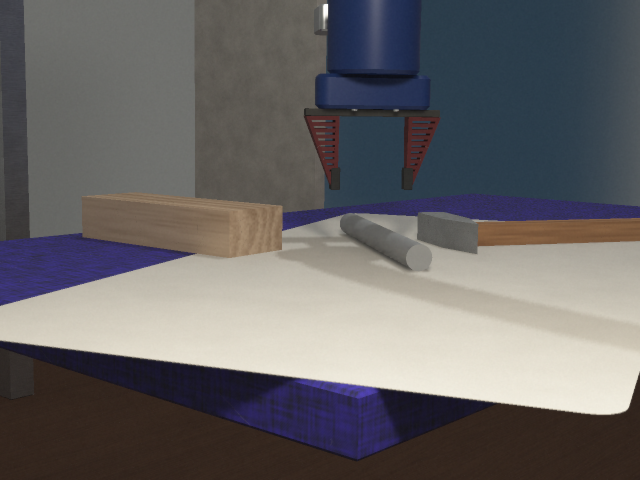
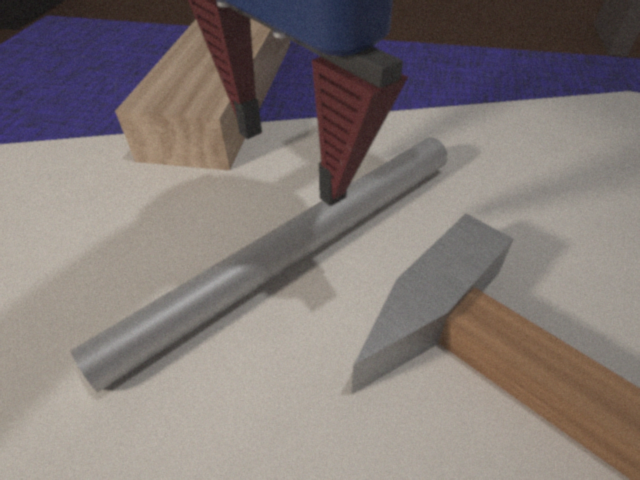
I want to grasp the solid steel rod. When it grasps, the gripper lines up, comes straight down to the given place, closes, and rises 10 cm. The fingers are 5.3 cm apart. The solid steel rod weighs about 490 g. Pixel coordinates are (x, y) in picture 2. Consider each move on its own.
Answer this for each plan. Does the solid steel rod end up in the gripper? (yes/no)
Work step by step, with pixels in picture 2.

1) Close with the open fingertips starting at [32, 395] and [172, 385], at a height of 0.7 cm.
Way in: clear.
The fingers overlap it by 1.0 cm from their tips.
They meet a corner or a slope.
That's too steep for friction to hold.
Answer: no

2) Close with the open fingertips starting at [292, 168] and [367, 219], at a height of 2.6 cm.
Way in: clear.
Between the pads: nothing. They close 0.7 cm short of it.
Answer: no
